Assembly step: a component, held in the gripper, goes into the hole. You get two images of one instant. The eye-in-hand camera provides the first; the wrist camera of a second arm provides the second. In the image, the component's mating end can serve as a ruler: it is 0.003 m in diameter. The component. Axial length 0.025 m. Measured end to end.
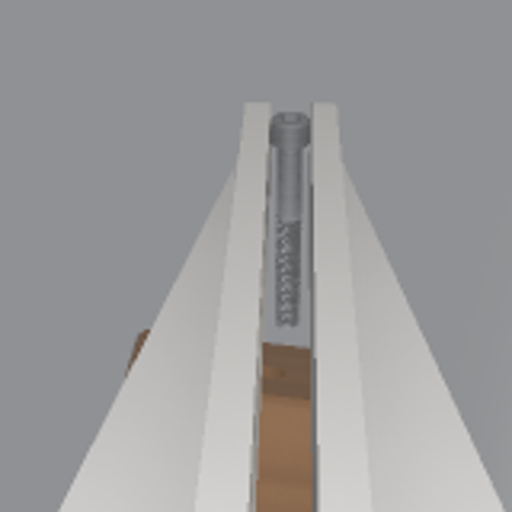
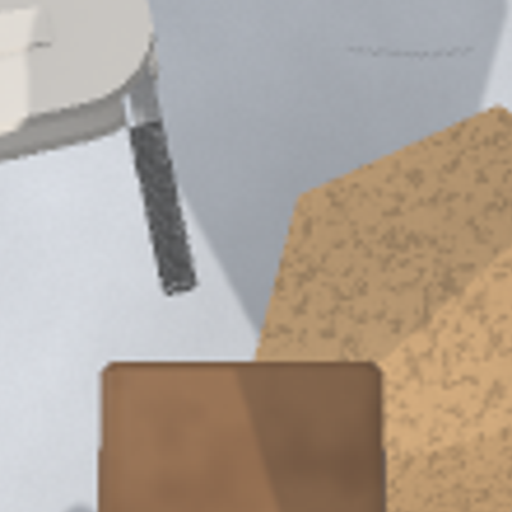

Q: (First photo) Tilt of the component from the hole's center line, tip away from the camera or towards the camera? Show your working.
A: If it were straight, the component would be seen about 74° from end-on
It's seen about 61° from end-on
Its rear end leans 74 - 61 = 13° towards the camera, so its tip points away from the camera
Final answer: Away

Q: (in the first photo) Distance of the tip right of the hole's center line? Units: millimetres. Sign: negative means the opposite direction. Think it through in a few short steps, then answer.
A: Tip at (287,322), hole at (268,372)
Gap along the axis ≈ 7.0 mm
Pushed straight in, it lands at (279,382)
Its miss has a component of 12.7 px right
Scale that way ≈ 8.53 px/mm
Offset = 12.7 / 8.53 = 1.5 mm
Final answer: 1.5

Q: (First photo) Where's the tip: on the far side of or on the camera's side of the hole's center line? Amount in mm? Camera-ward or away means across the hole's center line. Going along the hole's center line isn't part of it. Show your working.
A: The first photo: tip at (287,322), hole at (268,372)
The second photo: tip at (180,289), hole at (221,381)
Let g be the gap along the axis, d the offset away from the first photo's camera, and s the offset to the right in the first photo
s ≈ 1.5 mm
In the first photo it looks 5.7 mm out along the axis: 0.95 g + 0.31 d = 5.7
In the second photo it looks -3.2 mm across the axis (right is positive): 1.0 d - 0.05 s = -3.2
Solving: g = 7.0 mm, d = -3.1 mm
Final answer: 3.1 mm to the camera's side

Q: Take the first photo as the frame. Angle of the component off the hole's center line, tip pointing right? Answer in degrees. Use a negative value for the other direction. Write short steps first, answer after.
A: Tip at (287,322)
20 mm back along its center line: (289,162)
If it were straight, that would be at (308,152)
The difference has a component of 17.0 px left
At about 8.72 px/mm, that's 17.0 / 8.72 = 1.9 mm
Its rear end leans asin(1.9 / 20) = 5° that way, so its tip points right
Final answer: 5

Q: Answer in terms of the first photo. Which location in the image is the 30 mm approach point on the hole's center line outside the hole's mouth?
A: (299,120)

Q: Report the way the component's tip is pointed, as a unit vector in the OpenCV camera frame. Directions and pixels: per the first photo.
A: [-0.02, 0.98, 0.22]

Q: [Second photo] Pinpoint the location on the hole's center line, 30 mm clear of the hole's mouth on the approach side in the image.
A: (221,3)

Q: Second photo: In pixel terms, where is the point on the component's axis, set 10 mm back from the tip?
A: (154,168)

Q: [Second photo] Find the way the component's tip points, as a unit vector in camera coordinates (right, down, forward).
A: [0.22, 0.94, -0.26]

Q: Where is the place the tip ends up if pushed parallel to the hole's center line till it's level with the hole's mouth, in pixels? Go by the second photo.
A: (180,379)

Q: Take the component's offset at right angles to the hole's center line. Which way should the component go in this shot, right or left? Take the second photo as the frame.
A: It should go right.

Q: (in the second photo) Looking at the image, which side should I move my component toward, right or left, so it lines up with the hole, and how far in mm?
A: Right, 3.2 mm
